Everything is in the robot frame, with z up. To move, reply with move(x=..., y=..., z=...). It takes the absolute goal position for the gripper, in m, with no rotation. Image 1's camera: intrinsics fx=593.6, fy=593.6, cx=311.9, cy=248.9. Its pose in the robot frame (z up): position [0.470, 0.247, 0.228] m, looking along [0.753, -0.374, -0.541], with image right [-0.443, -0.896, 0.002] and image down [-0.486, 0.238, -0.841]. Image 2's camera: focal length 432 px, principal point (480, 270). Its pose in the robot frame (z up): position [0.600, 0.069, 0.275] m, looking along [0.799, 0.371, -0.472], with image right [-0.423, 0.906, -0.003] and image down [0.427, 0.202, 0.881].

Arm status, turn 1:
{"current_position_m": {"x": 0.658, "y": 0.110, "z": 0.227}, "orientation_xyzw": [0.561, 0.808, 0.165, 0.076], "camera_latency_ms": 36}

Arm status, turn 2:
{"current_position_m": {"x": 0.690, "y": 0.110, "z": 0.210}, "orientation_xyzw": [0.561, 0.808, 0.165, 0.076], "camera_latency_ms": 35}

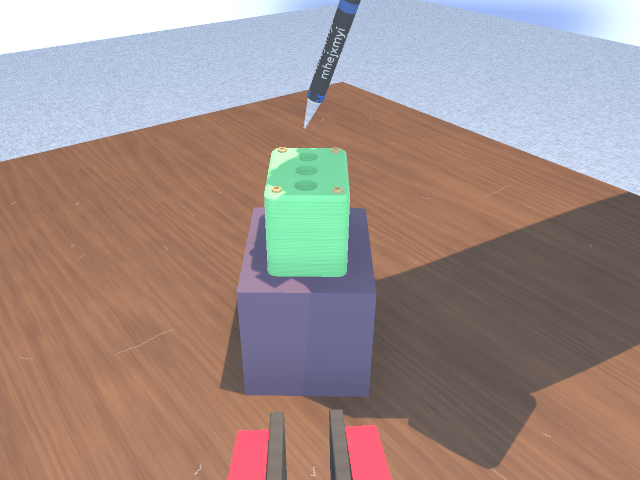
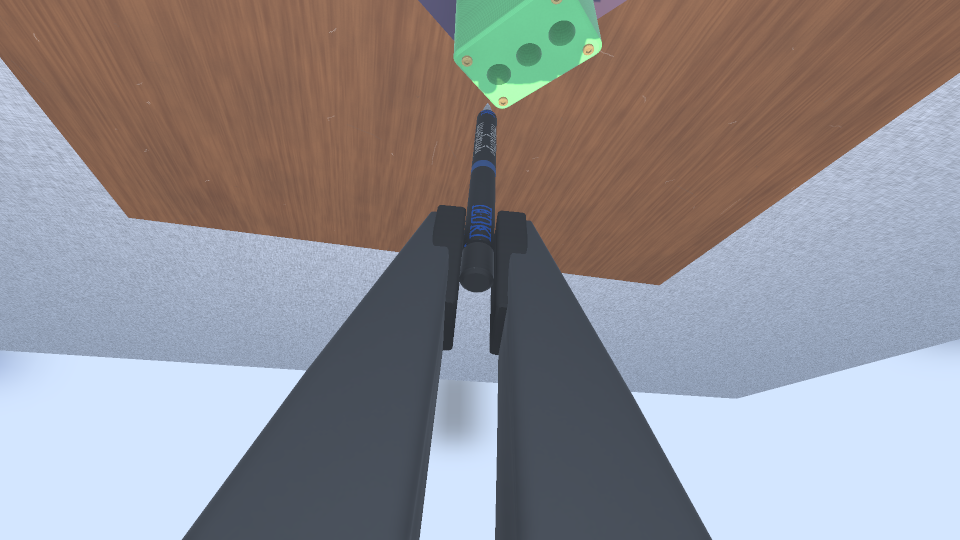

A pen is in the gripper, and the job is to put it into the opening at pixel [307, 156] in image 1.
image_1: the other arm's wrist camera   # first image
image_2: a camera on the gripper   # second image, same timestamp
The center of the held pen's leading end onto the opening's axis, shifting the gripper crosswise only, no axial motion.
move(x=0.683, y=0.112, z=0.210)

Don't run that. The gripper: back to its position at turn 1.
move(x=0.658, y=0.110, z=0.227)
